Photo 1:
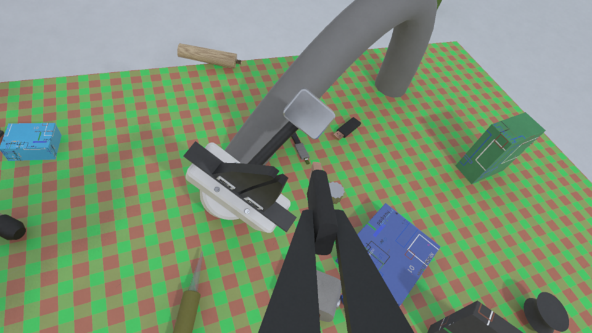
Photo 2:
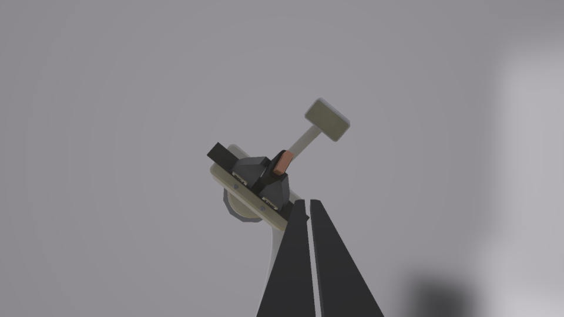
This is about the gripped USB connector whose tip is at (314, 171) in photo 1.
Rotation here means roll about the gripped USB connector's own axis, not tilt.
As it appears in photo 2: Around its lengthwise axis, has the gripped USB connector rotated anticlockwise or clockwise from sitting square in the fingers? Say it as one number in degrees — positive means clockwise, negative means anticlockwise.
-10
